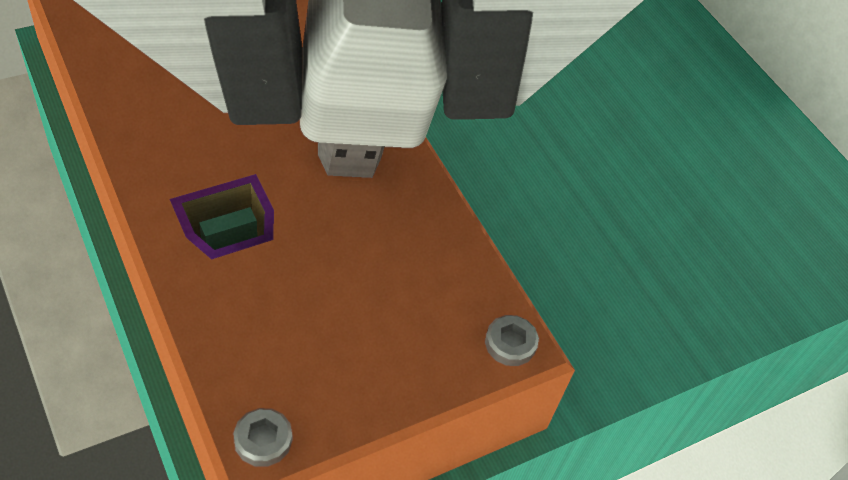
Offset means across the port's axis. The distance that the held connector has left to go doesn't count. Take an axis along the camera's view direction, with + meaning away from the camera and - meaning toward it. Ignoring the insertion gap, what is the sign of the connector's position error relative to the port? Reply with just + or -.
+
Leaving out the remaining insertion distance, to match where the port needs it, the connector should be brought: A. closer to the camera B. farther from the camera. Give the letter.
A
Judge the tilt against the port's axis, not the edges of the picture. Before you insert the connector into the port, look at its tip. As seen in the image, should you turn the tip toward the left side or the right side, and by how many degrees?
The right side, 4 degrees
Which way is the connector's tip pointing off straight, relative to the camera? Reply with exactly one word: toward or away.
away
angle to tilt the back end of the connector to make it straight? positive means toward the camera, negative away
-10°
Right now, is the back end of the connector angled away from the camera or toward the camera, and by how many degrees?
Toward the camera, 10 degrees
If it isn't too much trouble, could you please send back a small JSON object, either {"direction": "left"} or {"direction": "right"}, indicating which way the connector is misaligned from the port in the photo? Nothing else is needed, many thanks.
{"direction": "right"}
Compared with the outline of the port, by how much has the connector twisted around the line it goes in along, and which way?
Clockwise, 22°.
